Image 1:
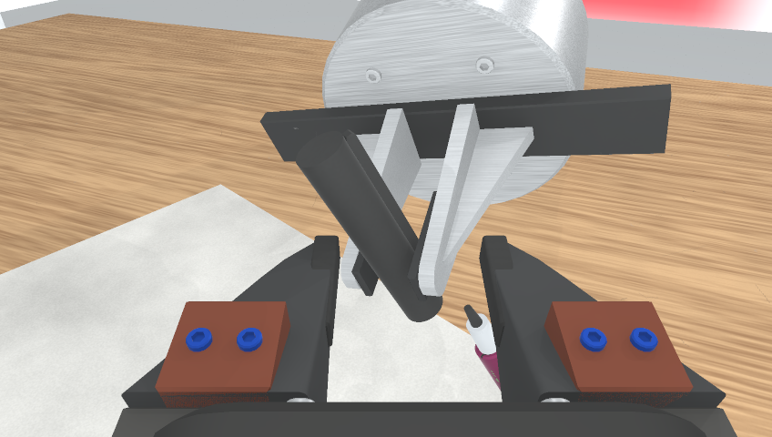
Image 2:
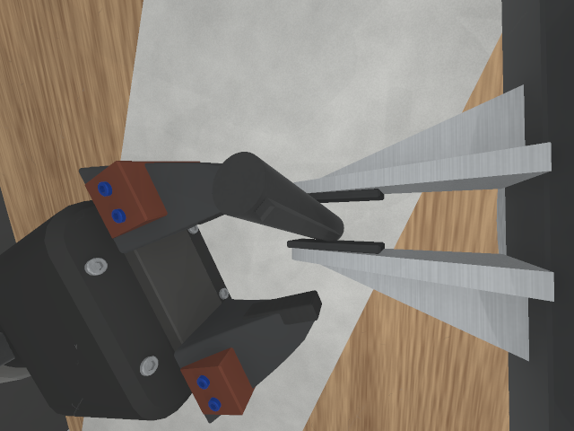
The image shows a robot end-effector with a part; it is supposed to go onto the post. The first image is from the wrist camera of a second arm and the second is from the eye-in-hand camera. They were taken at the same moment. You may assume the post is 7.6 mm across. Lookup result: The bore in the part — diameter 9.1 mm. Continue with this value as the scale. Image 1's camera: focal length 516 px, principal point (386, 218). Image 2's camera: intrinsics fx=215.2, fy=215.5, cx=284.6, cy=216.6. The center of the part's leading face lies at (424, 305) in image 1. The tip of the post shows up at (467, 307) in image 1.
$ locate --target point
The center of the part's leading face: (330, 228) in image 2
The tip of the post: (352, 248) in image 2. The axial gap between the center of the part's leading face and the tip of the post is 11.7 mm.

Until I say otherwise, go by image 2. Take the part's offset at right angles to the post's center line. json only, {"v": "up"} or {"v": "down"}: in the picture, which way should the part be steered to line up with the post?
{"v": "down"}
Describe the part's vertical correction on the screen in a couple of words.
Move it down
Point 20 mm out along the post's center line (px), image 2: (345, 242)
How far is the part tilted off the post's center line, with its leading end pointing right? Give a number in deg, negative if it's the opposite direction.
3
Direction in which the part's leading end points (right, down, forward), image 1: [0.43, 0.67, 0.60]
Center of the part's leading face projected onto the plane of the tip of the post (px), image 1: (440, 329)
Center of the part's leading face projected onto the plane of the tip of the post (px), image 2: (335, 233)
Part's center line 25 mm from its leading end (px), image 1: (385, 247)
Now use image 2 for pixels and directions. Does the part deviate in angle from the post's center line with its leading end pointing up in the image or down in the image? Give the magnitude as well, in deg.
3 deg up
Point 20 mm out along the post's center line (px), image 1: (439, 262)
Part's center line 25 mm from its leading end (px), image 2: (307, 217)
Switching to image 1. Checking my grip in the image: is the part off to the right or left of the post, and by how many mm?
Left, 10 mm
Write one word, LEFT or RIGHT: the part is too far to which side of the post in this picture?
LEFT
